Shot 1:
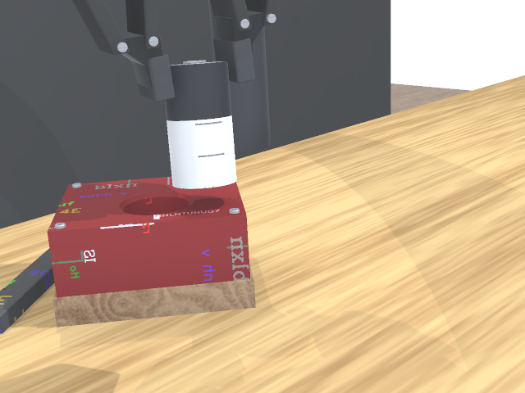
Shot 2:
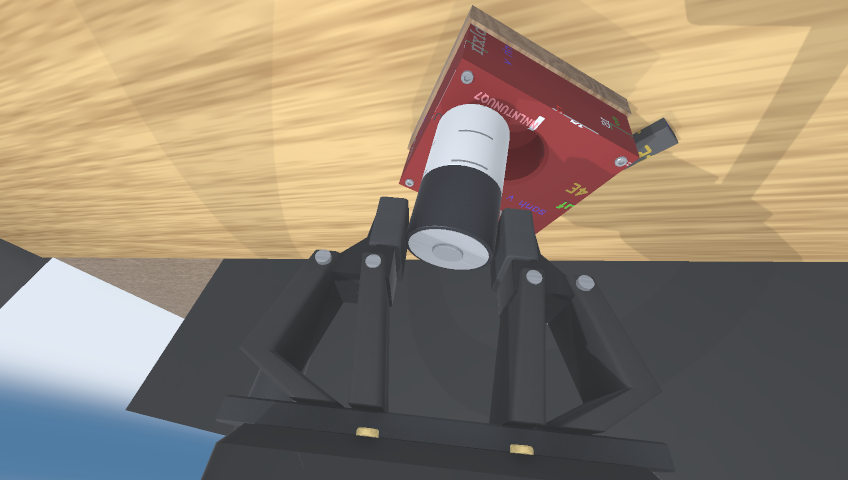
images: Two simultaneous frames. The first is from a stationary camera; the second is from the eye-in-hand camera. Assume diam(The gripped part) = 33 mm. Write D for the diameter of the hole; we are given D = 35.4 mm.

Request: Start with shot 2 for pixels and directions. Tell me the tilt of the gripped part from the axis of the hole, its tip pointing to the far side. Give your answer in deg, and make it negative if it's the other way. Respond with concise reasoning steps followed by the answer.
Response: Tip at (472, 135)
50 mm back along its center line: (453, 226)
If it were straight, that would be at (459, 218)
The difference has a component of 8.9 px to the far side
At about 1.7 px/mm, that's 8.9 / 1.7 = 5.2 mm
Its rear end leans asin(5.2 / 50) = 6° that way, so its tip points to the near side
=> -6

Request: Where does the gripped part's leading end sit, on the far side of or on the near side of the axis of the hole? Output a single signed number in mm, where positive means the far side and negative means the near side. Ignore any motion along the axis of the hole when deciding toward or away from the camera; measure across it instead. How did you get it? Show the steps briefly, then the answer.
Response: Shot 2: tip at (472, 135), hole at (508, 157)
Shot 1: tip at (204, 183), hole at (156, 203)
Let g be the gap along the axis, d the offset away from shot 2's camera, and s the offset to the right in shot 2
s ≈ -18.2 mm
In shot 2 it looks -10.3 mm out along the axis: 0.63 g + 0.77 d + 0.06 s = -10.3
In shot 1 it looks 7.8 mm out along the axis: 0.96 g + 0.27 d - 0.13 s = 7.8
Solving: g = 11.7 mm, d = -21.5 mm
=> -21.5

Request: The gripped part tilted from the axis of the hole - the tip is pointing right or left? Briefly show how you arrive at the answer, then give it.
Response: Tip at (472, 135)
50 mm back along its center line: (453, 226)
If it were straight, that would be at (459, 218)
The difference has a component of 6.8 px left
At about 2.67 px/mm, that's 6.8 / 2.67 = 2.5 mm
Its rear end leans asin(2.5 / 50) = 3° that way, so its tip points right
=> right
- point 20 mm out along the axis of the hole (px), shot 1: (152, 166)
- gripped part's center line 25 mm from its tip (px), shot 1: (200, 135)
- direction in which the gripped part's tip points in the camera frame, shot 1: [0.07, 0.98, 0.19]
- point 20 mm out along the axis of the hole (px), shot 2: (507, 184)
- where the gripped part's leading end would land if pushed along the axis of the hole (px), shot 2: (474, 120)
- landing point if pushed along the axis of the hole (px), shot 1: (206, 204)

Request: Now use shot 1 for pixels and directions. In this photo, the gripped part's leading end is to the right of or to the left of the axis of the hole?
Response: right

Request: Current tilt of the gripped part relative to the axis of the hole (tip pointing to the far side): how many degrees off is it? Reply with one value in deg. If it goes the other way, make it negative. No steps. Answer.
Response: -7

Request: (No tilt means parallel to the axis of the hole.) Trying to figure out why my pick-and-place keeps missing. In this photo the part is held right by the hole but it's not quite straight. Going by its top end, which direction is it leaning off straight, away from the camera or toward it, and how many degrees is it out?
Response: Away from the camera, 7°
